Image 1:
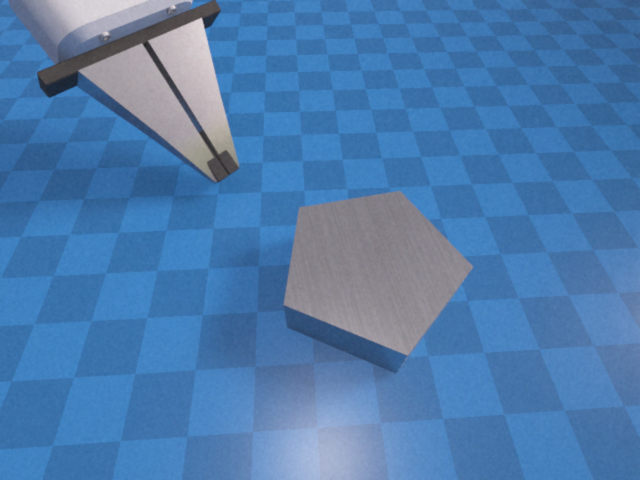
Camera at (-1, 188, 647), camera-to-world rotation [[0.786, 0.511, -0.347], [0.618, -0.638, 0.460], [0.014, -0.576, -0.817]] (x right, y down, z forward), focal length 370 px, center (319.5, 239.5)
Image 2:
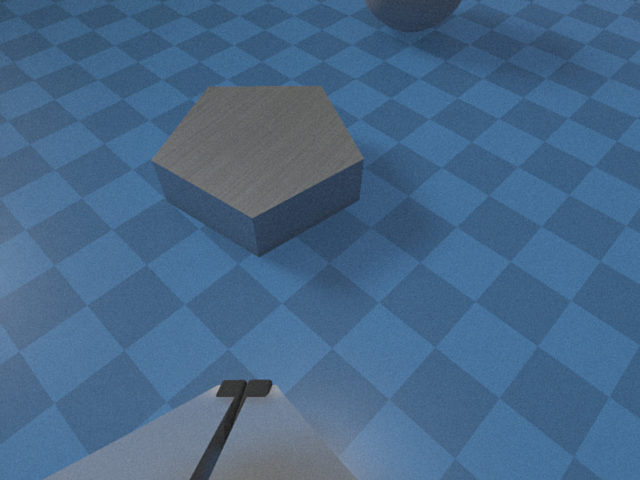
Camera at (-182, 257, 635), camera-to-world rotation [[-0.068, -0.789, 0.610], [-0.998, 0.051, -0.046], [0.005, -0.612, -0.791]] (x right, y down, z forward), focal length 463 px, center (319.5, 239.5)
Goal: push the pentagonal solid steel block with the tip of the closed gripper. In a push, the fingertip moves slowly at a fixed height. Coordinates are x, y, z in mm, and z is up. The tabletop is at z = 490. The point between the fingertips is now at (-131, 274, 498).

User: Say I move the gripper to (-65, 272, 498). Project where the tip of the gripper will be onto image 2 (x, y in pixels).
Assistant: (259, 219)

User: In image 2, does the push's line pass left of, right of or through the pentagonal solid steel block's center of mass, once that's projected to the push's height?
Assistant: Through it

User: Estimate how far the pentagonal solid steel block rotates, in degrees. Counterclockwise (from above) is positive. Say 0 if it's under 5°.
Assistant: 0

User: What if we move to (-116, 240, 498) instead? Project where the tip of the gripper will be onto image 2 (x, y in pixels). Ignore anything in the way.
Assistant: (356, 335)

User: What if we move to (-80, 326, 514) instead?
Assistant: (90, 231)

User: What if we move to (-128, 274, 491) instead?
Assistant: (250, 387)

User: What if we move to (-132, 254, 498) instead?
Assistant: (316, 387)
